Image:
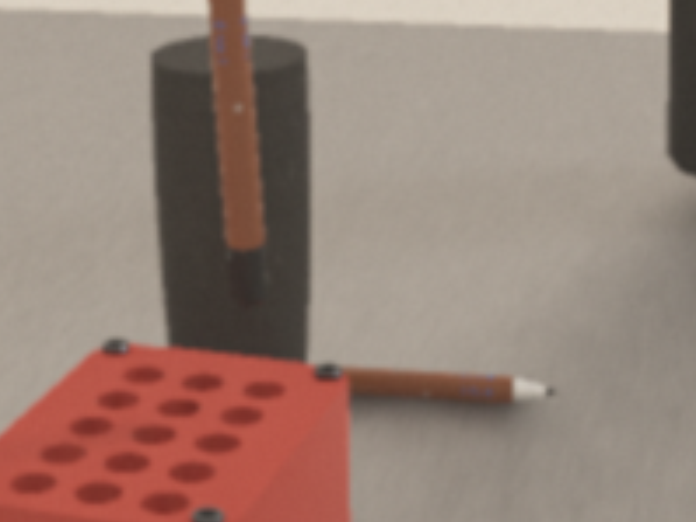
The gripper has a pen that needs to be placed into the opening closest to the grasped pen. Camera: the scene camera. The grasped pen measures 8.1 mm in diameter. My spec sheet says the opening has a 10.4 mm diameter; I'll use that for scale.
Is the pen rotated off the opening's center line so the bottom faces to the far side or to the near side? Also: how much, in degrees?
Far side, 7.1°

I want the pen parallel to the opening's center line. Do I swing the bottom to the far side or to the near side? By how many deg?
Near side, 7.1°

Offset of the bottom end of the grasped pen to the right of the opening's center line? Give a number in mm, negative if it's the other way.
3

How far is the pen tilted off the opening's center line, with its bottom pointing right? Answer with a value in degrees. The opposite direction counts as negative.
2.5

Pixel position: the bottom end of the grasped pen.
(250, 299)

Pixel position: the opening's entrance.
(241, 416)

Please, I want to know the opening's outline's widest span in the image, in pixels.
47 px

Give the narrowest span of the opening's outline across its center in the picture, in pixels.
19 px

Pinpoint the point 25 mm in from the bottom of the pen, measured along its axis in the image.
(241, 195)

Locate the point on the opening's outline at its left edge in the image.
(217, 416)

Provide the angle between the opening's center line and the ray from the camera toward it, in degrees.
66.0°

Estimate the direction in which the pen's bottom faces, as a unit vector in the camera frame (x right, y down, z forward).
[0.08, 0.92, 0.38]

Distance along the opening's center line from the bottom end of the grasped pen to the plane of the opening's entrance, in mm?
27 mm

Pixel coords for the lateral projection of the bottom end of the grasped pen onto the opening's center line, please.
(237, 299)

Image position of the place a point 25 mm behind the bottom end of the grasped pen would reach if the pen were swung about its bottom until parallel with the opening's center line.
(246, 190)

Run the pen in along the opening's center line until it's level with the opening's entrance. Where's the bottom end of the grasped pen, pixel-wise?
(253, 415)
